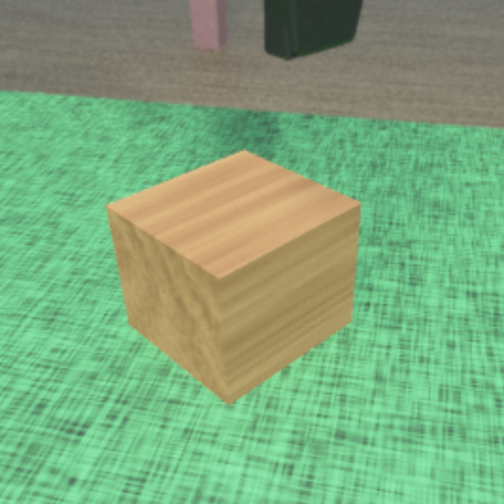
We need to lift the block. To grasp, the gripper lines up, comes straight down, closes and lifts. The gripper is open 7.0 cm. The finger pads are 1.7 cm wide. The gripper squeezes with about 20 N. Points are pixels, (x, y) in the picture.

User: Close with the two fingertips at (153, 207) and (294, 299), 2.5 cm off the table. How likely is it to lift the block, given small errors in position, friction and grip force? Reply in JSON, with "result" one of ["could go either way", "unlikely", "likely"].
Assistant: {"result": "could go either way"}
